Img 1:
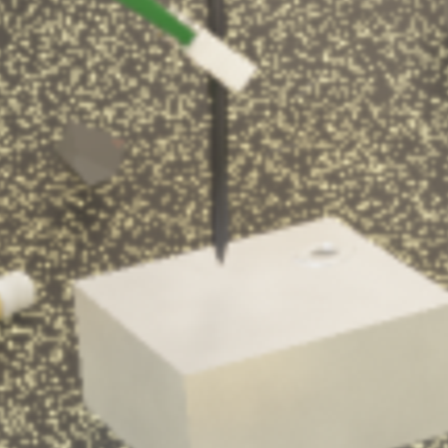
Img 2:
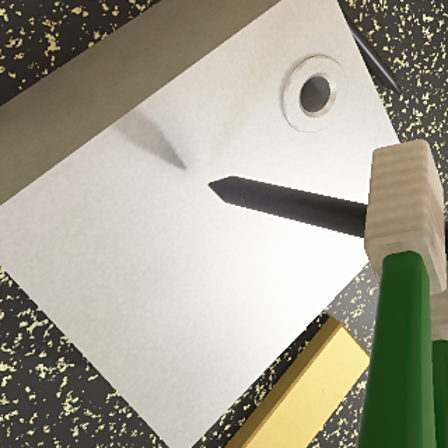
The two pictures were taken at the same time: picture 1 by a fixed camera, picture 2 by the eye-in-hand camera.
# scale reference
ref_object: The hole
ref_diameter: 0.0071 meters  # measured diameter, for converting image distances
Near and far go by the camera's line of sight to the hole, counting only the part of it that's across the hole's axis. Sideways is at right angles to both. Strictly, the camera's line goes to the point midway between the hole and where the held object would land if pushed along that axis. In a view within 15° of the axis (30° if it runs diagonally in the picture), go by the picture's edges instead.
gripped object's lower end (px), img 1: (220, 266)
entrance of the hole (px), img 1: (323, 250)
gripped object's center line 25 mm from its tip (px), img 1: (219, 162)
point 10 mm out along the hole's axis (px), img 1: (320, 211)
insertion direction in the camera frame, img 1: [0.07, 0.94, 0.33]
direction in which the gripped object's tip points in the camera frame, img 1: [0.01, 0.99, 0.16]
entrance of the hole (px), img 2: (318, 95)
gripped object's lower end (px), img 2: (209, 184)
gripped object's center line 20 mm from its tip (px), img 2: (279, 201)
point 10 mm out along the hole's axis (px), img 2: (351, 107)
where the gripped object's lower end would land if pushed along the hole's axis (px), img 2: (204, 181)
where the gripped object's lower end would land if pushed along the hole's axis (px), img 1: (221, 273)
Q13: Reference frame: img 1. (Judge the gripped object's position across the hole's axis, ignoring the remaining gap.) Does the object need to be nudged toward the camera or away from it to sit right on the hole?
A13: Away from it
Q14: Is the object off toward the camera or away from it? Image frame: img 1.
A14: toward
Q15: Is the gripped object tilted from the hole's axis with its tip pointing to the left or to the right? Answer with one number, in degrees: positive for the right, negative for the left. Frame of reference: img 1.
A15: -3
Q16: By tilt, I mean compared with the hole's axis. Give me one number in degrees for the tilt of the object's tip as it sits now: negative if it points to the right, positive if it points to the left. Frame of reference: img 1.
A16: +3°
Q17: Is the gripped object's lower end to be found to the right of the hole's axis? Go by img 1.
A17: no
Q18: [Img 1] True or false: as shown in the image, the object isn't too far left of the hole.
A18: False
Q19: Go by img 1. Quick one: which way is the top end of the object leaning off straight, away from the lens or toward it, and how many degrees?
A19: Away from the lens, 10°
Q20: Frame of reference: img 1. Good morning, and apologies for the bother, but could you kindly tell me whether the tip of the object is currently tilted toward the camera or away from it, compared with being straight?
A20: Toward
